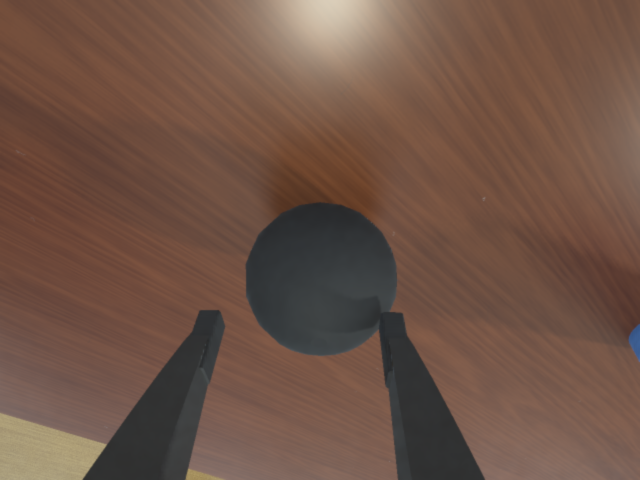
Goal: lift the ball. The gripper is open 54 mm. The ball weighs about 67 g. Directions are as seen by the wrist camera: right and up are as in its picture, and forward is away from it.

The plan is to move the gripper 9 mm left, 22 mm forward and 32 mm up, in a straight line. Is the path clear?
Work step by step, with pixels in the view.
Path of the gripper's tip: (301, 319) to (280, 228)
Height above the table: 54 mm to 16 mm
After 3 mm, a finger hits the ball at (376, 321).
Answer: No.
